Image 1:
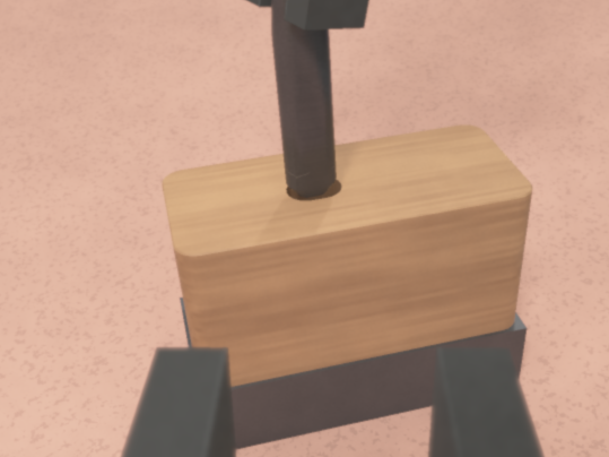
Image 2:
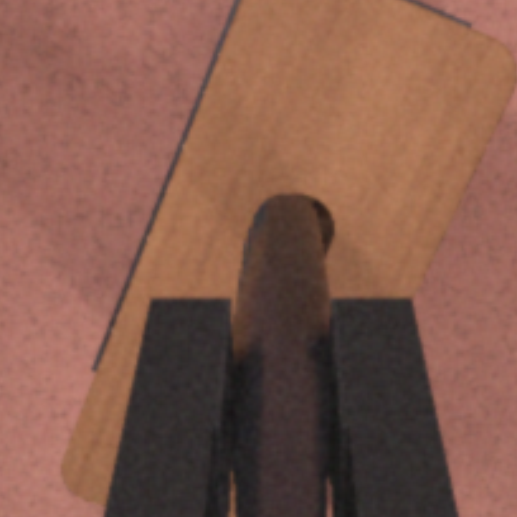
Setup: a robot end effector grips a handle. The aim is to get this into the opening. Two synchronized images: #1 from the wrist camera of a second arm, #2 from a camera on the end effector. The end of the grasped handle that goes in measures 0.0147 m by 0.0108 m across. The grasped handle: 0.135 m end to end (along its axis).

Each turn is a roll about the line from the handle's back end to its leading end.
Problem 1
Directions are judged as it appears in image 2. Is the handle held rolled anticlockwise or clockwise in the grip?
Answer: Clockwise
